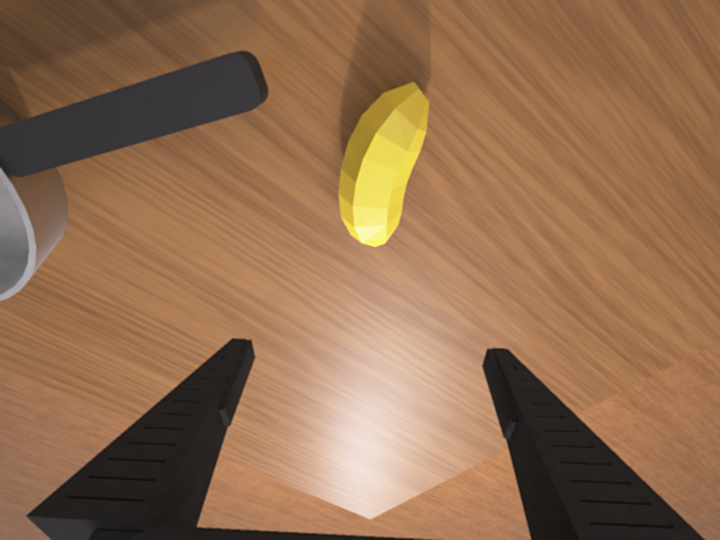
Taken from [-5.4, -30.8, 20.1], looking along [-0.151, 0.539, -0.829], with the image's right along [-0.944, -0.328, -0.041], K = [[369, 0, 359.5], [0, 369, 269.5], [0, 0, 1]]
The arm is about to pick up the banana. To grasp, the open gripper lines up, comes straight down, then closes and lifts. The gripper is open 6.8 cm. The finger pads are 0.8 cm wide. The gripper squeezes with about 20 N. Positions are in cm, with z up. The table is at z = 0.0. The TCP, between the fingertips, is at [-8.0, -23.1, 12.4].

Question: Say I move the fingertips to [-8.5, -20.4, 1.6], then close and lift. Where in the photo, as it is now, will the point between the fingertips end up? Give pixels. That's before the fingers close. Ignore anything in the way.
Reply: [365, 246]

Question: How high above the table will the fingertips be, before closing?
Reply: 1.6 cm

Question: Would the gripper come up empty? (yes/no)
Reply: yes
